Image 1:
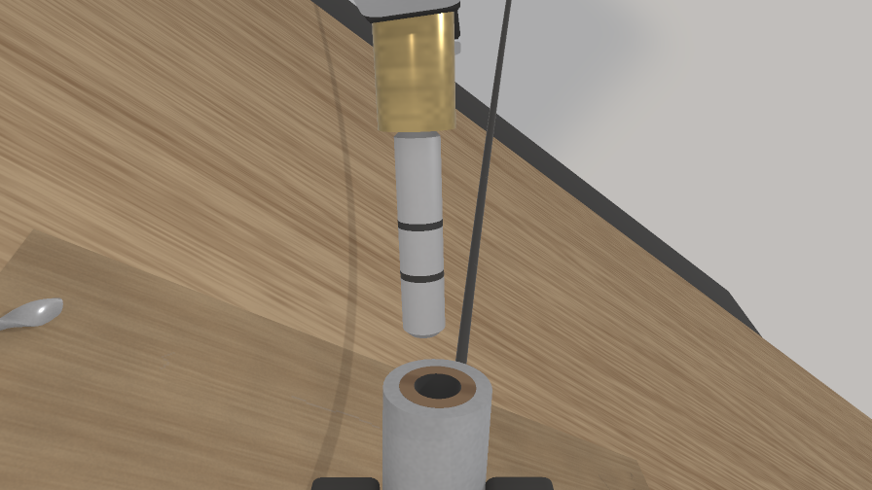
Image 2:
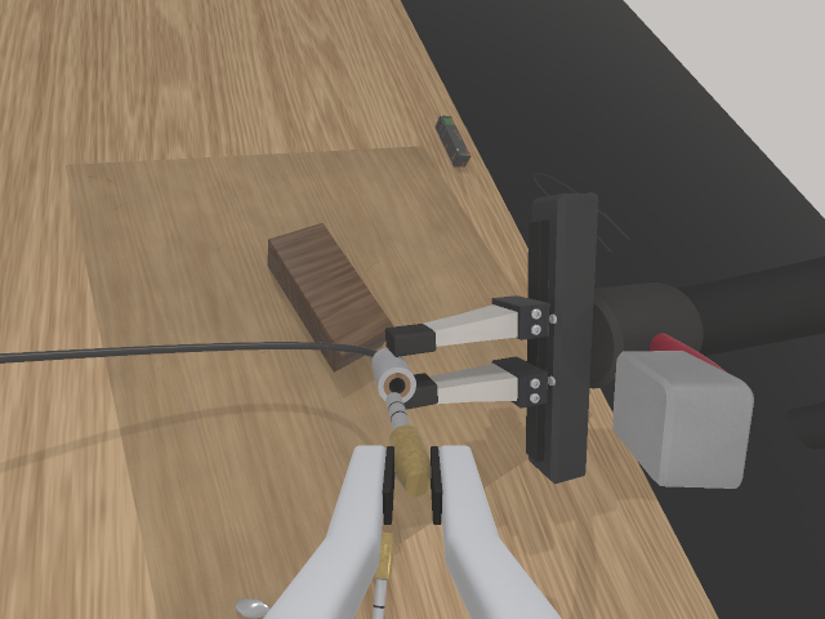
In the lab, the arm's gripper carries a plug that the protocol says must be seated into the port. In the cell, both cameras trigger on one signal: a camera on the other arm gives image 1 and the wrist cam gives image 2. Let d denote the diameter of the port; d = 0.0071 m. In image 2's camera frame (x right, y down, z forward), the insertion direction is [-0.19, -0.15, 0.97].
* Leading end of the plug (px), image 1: (424, 331)
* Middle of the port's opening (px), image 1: (437, 385)
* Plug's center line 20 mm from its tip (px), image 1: (419, 201)
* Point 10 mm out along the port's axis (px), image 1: (440, 325)
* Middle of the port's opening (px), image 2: (397, 385)
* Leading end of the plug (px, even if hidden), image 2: (393, 398)
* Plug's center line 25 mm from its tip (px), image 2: (402, 431)
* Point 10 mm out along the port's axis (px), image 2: (401, 394)
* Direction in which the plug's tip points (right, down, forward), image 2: [-0.17, -0.21, 0.96]
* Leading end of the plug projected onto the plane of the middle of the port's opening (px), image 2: (391, 391)
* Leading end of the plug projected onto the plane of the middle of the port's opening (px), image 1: (422, 375)
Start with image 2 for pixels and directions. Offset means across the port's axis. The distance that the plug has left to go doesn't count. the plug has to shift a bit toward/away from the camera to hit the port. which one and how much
toward, 1 mm
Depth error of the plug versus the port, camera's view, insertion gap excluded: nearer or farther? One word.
farther
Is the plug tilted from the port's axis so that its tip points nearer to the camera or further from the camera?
Nearer
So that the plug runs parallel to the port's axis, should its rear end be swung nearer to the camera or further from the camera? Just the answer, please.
Nearer
